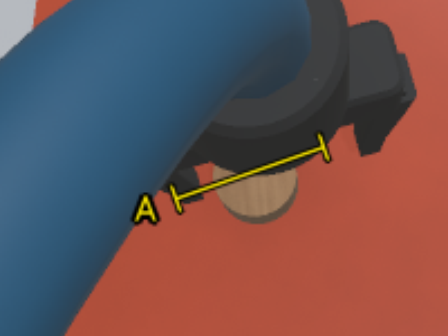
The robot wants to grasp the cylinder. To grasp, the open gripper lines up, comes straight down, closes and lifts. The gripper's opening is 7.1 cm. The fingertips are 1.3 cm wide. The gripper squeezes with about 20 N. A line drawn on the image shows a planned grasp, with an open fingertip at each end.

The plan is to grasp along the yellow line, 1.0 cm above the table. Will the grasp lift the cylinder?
Yes
